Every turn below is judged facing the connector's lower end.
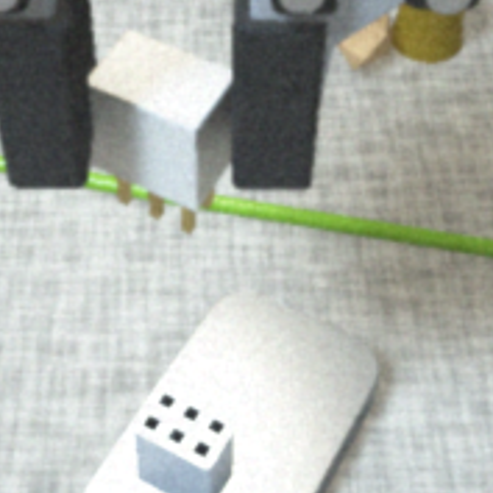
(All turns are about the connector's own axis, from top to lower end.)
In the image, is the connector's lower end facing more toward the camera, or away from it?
away
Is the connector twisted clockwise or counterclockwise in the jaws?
counterclockwise
